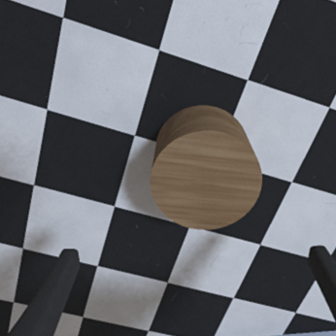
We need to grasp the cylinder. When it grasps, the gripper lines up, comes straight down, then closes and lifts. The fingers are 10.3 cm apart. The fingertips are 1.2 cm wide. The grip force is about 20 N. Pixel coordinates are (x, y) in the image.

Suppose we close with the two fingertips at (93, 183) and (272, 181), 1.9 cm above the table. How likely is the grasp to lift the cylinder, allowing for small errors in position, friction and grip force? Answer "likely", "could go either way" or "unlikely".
likely
